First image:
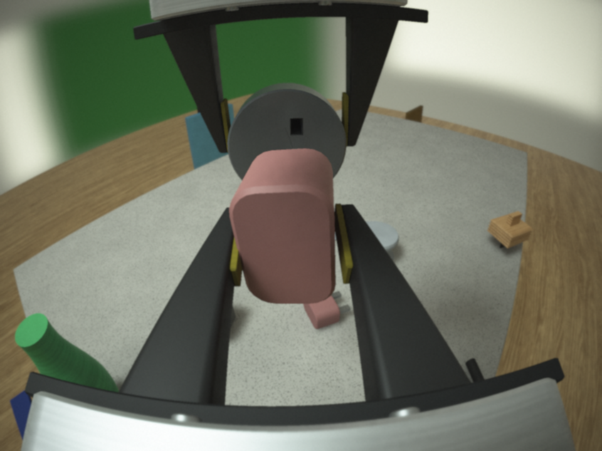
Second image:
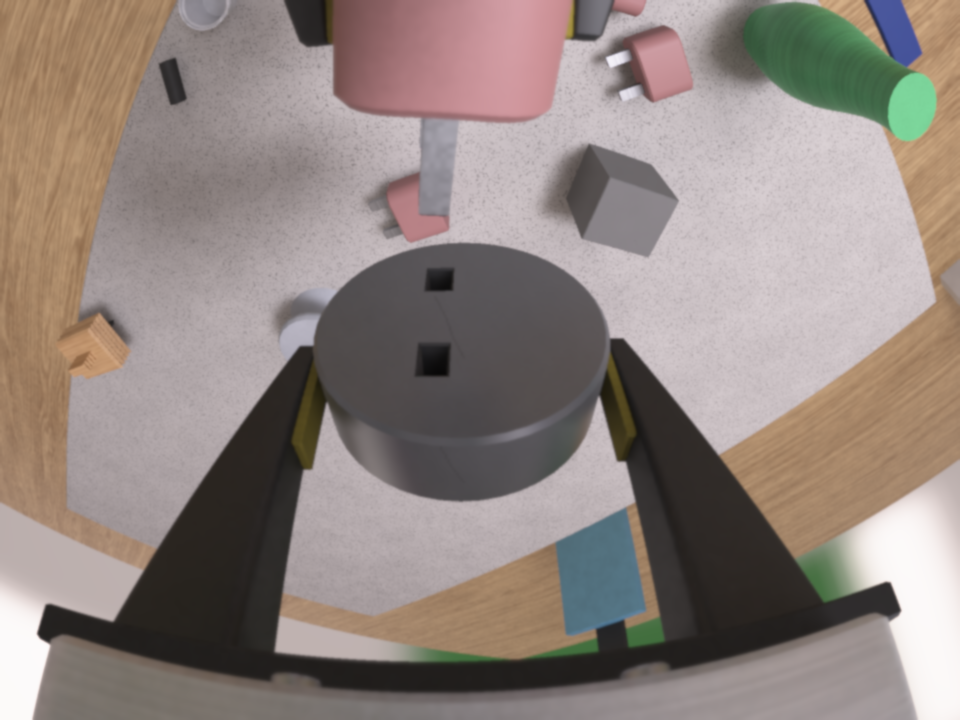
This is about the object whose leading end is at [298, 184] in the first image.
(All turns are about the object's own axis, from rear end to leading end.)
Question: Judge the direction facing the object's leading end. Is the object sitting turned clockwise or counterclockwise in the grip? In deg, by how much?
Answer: clockwise, 4 deg
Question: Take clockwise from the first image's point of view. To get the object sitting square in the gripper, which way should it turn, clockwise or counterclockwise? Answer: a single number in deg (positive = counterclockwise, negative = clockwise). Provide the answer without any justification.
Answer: -4
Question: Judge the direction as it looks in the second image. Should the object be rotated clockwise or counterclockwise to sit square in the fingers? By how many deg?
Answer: clockwise, 4 deg
